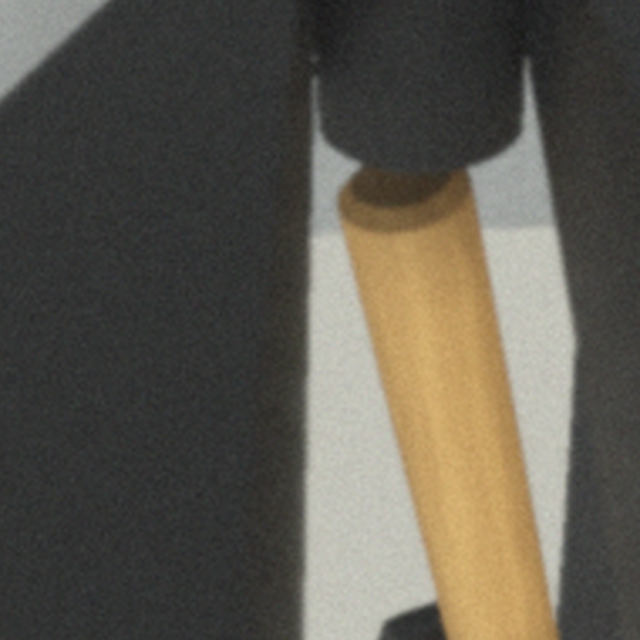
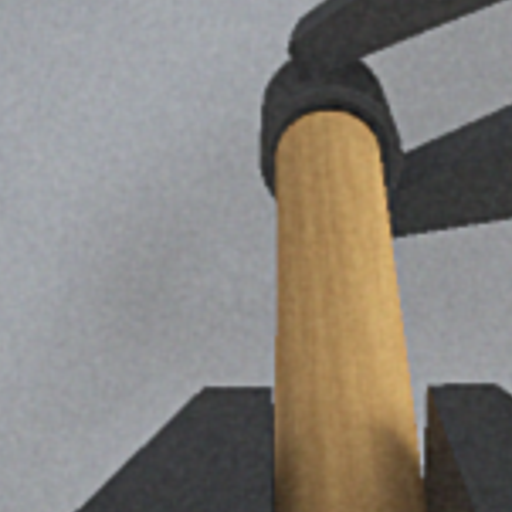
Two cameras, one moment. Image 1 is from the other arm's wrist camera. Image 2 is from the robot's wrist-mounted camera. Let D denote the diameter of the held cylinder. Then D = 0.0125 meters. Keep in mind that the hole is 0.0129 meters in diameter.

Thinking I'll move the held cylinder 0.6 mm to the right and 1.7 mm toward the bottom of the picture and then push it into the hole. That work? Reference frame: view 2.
No. Tilt the held cylinder's rear end 11° toward the top of the picture, pivoting on its tip. Then make that move, and push it straight in.
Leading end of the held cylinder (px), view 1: (400, 177)
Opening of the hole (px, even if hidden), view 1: (421, 125)
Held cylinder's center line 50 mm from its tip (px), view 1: (482, 545)
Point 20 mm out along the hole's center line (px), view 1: (420, 313)
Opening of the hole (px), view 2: (331, 157)
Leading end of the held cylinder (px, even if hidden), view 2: (327, 153)
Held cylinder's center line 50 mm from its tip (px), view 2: (341, 370)
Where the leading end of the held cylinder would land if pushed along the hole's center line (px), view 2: (326, 144)
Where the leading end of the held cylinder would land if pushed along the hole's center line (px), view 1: (400, 127)
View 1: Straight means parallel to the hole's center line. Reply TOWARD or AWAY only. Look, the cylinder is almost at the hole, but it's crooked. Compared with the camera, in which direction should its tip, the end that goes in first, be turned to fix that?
AWAY
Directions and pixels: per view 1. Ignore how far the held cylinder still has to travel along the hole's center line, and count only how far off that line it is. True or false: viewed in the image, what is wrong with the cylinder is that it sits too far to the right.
False
